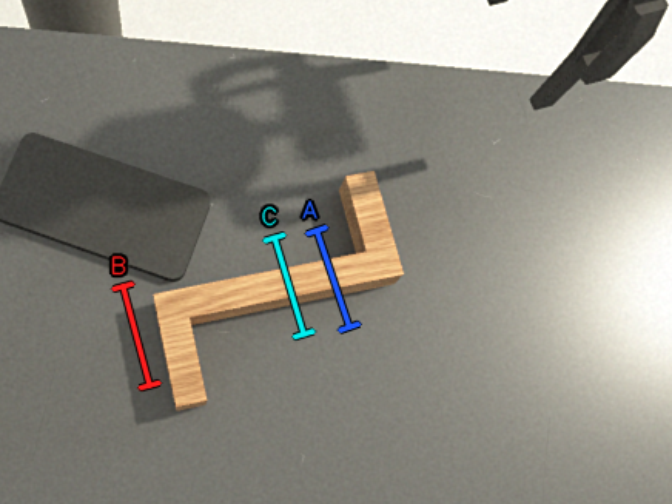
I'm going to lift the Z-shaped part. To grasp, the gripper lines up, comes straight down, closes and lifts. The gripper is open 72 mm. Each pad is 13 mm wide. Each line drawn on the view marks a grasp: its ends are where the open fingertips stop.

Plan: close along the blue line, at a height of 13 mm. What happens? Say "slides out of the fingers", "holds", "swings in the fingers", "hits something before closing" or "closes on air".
holds
